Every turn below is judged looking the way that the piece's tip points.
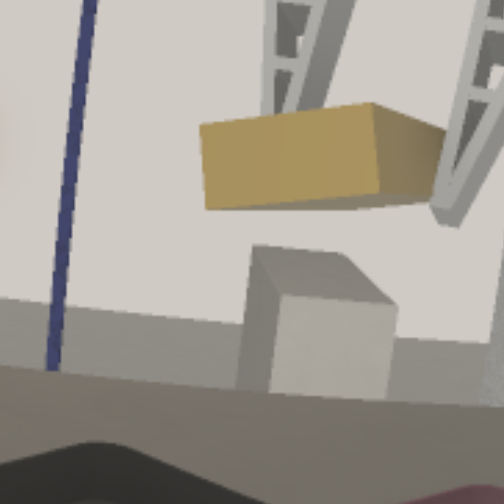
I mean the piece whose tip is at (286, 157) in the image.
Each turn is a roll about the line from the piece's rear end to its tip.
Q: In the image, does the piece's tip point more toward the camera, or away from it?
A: toward
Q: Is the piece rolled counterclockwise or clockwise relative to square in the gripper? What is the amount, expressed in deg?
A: 16 degrees clockwise
